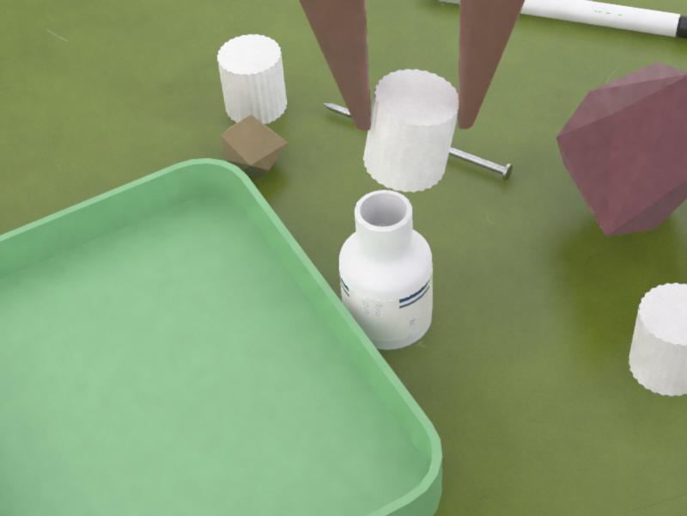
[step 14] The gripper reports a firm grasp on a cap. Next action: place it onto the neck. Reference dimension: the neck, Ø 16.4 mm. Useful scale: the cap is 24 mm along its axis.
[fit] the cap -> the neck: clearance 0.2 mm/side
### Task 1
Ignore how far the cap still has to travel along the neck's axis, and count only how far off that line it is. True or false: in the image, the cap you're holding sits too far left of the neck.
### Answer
False
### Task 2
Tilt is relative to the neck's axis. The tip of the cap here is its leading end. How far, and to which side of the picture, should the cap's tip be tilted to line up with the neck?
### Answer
9° to the right
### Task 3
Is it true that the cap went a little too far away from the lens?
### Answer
Yes
